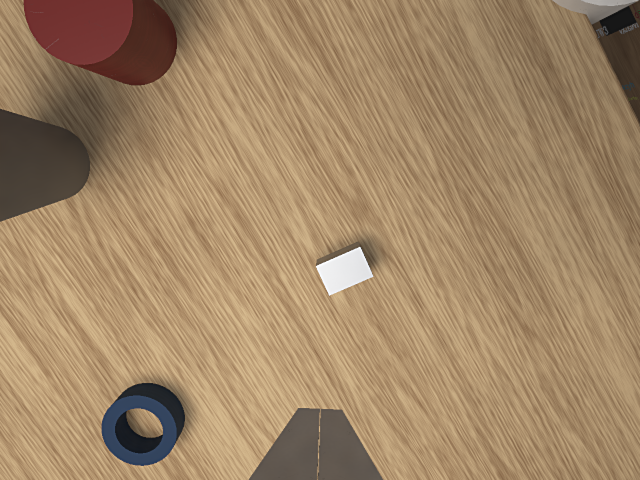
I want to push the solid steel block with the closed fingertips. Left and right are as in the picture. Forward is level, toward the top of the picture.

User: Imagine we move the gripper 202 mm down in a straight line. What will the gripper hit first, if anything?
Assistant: The solid steel block
